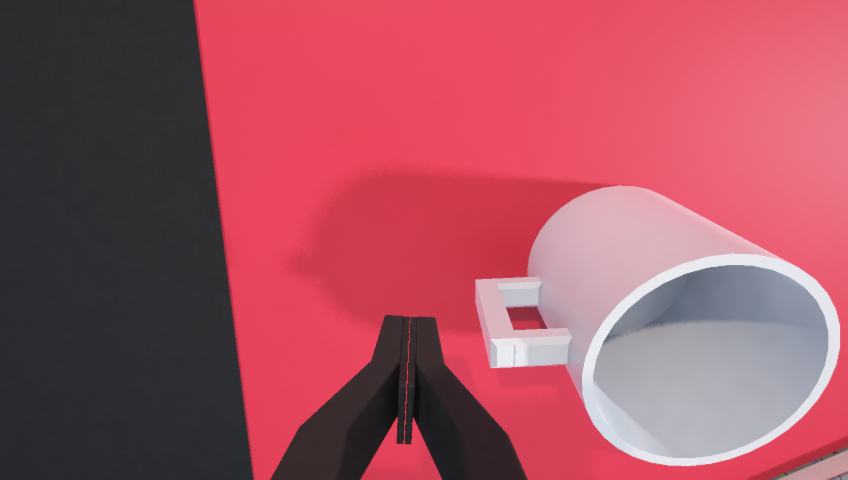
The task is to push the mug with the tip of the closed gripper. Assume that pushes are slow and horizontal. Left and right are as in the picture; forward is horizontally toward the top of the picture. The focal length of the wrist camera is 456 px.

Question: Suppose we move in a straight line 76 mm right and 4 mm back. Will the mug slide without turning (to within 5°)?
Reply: Yes

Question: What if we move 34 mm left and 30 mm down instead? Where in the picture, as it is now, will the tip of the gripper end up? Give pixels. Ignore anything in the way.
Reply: [324, 299]

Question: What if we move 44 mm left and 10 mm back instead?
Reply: [279, 367]
